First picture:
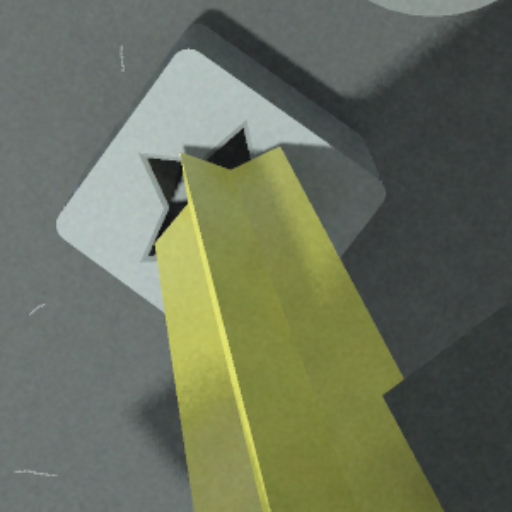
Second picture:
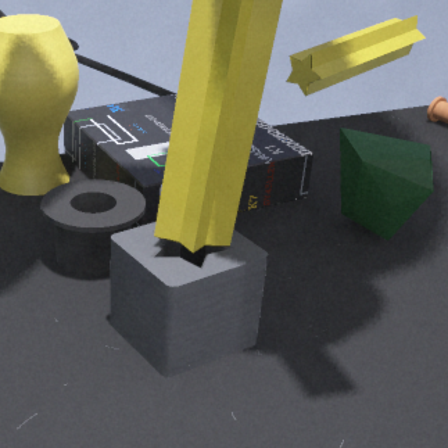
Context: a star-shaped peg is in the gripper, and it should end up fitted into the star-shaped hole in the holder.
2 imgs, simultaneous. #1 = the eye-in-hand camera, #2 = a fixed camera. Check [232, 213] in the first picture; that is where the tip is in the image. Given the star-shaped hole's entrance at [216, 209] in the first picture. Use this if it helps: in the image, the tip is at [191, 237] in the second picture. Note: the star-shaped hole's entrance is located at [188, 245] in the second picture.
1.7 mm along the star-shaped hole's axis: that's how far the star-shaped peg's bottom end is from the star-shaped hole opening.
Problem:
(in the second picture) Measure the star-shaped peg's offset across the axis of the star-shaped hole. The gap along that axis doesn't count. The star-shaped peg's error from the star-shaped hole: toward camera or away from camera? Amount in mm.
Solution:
Away from camera, 2.3 mm.

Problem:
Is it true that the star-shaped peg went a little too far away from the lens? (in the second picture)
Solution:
Yes

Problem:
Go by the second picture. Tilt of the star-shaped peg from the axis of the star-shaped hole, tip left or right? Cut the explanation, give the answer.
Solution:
left

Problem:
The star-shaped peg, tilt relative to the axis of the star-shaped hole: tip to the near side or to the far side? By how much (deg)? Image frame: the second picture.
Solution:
near side, 6°

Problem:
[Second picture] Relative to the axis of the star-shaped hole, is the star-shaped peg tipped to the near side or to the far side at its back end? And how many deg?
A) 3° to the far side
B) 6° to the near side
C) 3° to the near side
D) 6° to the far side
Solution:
D

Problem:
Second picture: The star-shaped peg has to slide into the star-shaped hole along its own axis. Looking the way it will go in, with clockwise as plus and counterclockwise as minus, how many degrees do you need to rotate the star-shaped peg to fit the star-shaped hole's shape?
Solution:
-16°
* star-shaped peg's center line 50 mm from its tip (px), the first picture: [282, 359]
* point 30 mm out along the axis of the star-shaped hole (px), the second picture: [194, 156]
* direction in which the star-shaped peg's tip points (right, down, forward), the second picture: [-0.11, 0.85, 0.51]
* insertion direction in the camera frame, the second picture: [0.01, 0.81, 0.58]
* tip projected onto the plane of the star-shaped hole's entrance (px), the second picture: [190, 241]
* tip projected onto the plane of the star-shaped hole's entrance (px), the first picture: [232, 210]

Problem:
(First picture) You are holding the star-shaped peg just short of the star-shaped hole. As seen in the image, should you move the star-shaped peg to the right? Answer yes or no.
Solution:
No

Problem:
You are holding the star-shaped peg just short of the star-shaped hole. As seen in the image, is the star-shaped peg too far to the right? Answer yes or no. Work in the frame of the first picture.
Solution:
Yes
